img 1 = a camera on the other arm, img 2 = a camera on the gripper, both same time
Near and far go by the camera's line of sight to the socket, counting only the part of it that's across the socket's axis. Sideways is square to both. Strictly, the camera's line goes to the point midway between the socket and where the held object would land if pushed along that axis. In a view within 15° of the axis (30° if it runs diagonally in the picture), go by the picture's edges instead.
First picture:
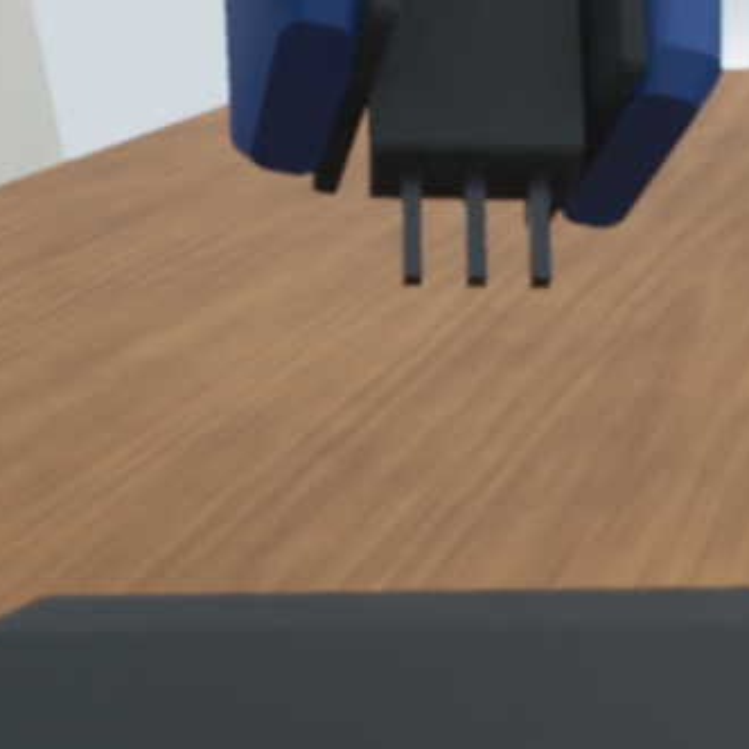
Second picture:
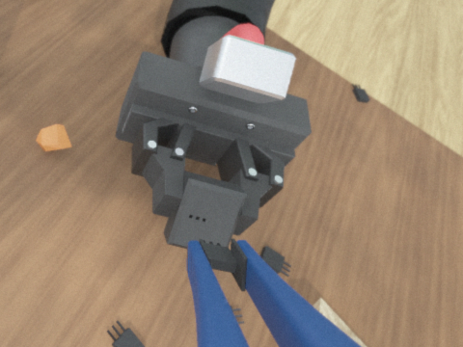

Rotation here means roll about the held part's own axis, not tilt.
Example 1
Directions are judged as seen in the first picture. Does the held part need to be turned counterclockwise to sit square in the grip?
No
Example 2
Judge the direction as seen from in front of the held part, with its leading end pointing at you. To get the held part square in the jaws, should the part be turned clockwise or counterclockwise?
Clockwise
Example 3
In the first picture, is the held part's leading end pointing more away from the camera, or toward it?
Toward
